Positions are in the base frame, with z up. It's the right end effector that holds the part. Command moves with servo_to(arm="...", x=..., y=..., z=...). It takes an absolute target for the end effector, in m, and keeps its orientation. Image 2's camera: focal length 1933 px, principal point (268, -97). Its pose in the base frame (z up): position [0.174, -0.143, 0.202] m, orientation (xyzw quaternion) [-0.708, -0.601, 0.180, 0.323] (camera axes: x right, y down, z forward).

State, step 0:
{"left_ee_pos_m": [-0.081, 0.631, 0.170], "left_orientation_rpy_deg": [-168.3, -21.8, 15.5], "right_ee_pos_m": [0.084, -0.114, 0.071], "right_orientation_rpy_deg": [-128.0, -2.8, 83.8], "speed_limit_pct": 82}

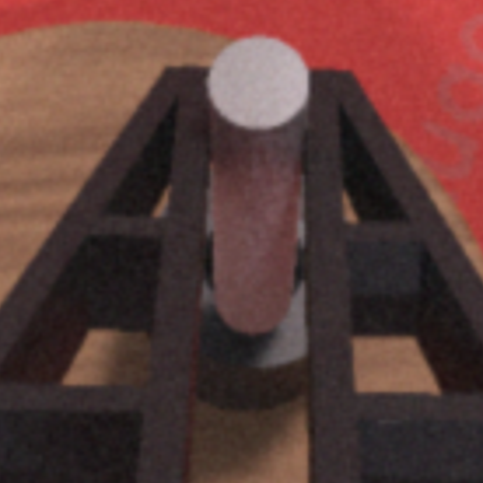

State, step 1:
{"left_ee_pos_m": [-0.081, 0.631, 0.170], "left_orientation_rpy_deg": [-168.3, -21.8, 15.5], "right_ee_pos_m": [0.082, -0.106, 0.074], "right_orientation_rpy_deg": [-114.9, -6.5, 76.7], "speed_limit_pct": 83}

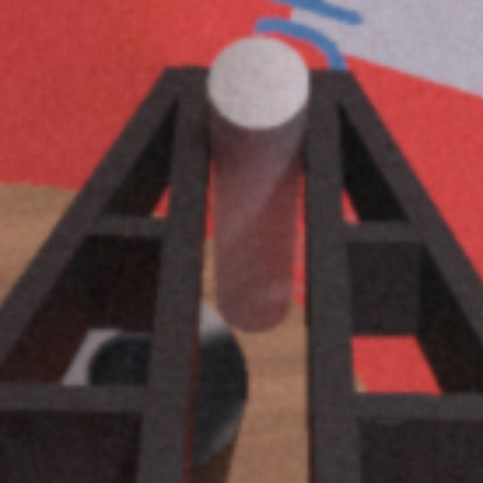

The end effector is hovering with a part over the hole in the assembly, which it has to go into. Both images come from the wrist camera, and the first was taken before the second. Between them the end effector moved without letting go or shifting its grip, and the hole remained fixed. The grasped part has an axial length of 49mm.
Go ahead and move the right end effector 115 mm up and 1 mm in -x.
servo_to(arm="right", x=0.081, y=-0.106, z=0.189)
